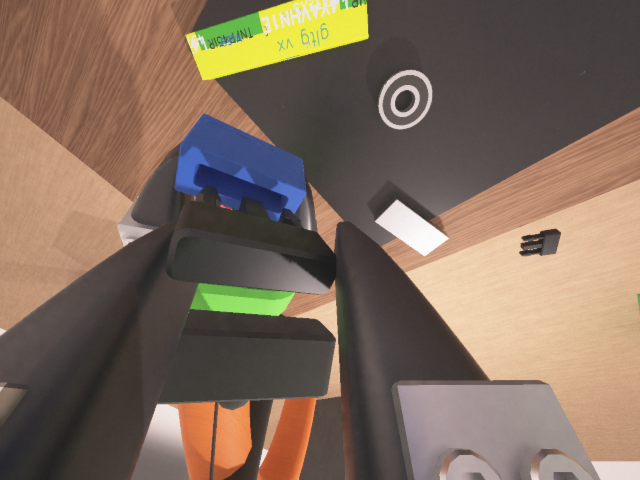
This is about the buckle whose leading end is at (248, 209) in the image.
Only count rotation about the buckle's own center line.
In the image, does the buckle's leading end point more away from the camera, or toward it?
Away
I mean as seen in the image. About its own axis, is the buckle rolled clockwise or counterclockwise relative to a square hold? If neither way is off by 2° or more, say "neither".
Clockwise
